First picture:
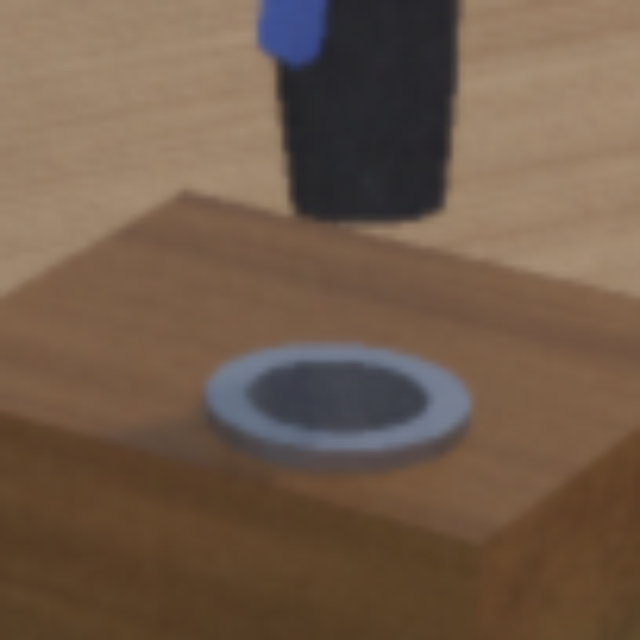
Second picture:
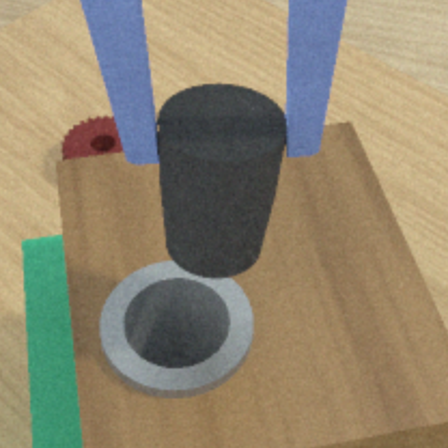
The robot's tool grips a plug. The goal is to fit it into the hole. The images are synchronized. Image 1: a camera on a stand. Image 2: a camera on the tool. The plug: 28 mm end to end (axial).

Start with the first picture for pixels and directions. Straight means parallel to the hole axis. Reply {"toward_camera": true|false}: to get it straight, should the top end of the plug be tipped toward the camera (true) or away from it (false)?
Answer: {"toward_camera": true}

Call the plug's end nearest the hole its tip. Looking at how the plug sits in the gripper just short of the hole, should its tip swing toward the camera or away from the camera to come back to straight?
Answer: Its tip should swing 6° away from the camera.

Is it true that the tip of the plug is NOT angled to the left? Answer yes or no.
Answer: yes

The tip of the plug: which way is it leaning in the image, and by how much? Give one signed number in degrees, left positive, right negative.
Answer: -3°

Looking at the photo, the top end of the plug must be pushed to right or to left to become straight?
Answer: right

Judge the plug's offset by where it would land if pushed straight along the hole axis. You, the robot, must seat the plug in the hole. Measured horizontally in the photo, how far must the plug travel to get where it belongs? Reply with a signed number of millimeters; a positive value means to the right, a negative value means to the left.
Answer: -2.7 mm

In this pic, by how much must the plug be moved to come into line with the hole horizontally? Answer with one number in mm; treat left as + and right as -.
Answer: +2.7 mm

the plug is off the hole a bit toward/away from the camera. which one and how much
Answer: away, 7.0 mm
